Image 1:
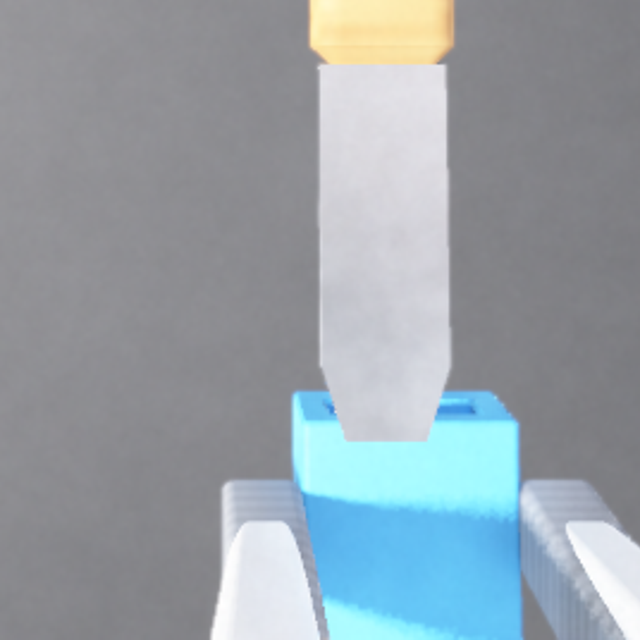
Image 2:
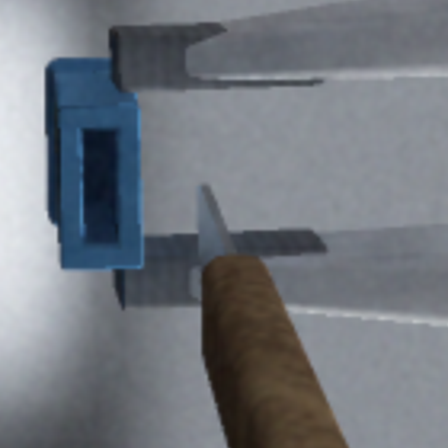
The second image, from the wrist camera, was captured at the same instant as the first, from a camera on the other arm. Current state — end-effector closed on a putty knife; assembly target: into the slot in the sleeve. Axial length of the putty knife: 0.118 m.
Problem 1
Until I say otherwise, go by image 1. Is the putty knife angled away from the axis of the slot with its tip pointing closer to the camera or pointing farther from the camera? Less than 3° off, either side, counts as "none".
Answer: none
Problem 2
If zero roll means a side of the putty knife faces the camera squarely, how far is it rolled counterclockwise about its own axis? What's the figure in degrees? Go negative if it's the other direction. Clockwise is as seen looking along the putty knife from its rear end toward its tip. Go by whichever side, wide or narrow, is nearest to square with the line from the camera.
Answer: 9
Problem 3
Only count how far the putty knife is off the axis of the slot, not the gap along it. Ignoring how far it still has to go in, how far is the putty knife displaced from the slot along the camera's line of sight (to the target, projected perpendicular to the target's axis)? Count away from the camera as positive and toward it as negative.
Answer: -15.3 mm
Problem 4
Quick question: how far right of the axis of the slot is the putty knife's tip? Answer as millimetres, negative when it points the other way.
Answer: -1.8
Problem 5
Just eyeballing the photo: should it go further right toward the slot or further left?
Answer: It should go further right.
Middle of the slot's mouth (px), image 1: [401, 406]
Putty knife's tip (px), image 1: [385, 441]
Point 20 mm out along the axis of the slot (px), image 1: [399, 237]
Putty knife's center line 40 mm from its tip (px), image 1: [381, 68]
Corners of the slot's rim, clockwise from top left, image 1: [326, 399], [469, 399], [479, 412], [331, 412]
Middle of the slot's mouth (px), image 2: [100, 188]
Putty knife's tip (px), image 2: [199, 215]
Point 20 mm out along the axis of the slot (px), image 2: [107, 228]
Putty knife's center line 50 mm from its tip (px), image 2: [244, 338]
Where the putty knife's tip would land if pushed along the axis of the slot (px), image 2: [199, 214]
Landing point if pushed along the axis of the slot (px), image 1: [385, 448]
